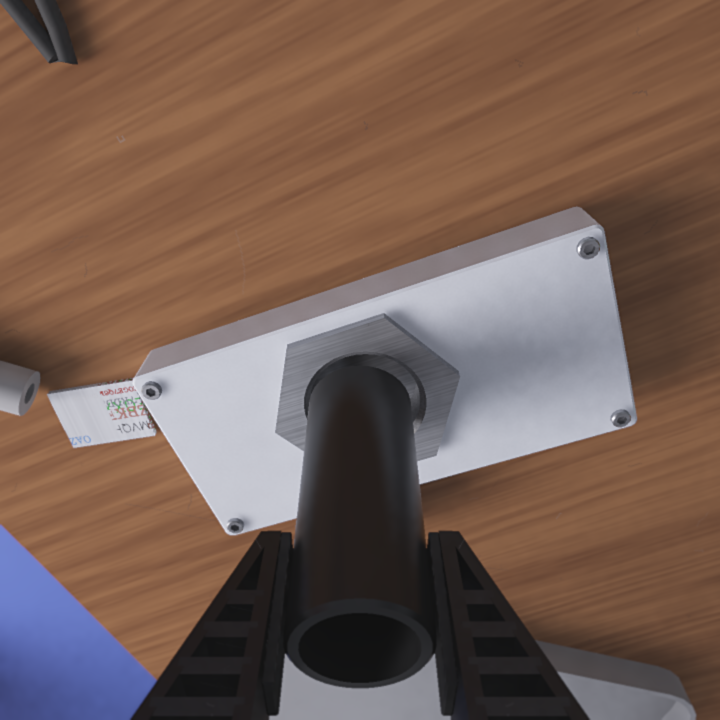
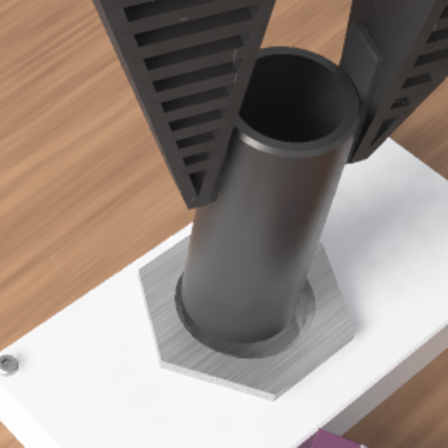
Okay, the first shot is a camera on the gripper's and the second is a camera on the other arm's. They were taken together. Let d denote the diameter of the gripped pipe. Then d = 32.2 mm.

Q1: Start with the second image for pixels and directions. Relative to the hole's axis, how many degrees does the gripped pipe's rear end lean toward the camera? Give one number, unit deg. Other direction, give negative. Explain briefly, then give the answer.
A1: Tip at [239, 293]
50 mm back along its center line: [267, 183]
If it were straight, that would be at [260, 170]
The difference has a component of 10.7 px toward the camera
At about 3.05 px/mm, that's 10.7 / 3.05 = 3.5 mm
Its rear end leans asin(3.5 / 50) = 4° that way, so its tip points away from the camera
Answer: 4
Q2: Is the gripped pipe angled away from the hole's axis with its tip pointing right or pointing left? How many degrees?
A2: 3 deg left
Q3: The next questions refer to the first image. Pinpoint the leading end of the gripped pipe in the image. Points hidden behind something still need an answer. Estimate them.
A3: [360, 407]
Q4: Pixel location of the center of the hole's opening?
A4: [365, 405]
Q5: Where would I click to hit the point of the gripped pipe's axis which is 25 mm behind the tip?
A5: [360, 462]
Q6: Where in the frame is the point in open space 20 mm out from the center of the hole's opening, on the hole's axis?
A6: [365, 443]
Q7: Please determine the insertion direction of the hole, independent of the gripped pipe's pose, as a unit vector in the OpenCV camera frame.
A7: [0.00, -0.49, 0.87]
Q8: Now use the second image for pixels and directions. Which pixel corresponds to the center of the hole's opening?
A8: [245, 299]
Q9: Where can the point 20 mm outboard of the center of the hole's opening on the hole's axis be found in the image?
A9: [253, 255]
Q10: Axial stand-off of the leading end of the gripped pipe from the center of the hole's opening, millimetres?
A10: 2.6 mm
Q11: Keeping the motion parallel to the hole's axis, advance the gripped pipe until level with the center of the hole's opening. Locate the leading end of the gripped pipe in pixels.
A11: [238, 298]
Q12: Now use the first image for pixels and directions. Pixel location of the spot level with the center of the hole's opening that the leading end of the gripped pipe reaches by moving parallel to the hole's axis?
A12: [360, 403]
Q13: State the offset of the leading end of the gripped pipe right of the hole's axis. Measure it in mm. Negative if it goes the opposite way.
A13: -1.6
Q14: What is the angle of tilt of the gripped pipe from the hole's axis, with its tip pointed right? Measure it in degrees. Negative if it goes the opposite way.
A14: 0
